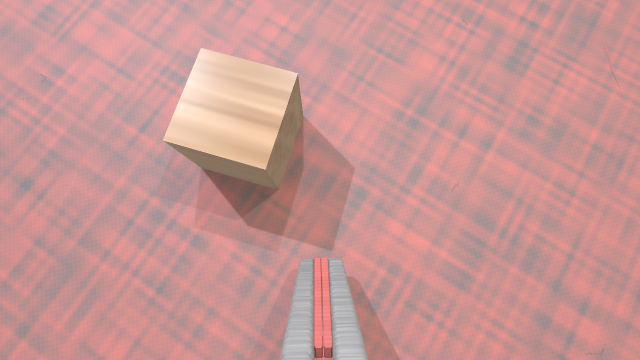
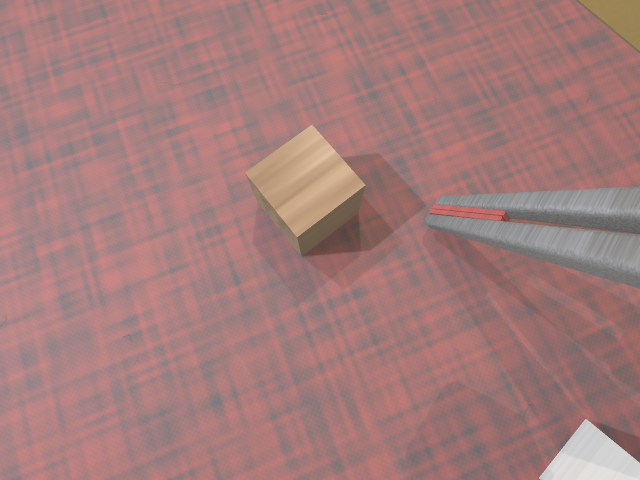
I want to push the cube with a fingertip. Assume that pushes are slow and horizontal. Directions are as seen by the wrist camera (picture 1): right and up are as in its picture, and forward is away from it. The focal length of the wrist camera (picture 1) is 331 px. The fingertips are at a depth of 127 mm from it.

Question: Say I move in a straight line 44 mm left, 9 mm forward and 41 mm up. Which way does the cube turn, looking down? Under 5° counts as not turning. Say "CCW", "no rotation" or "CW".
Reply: CW

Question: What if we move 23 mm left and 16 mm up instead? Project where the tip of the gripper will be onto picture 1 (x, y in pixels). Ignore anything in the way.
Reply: (260, 219)

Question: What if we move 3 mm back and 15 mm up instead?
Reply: (321, 224)
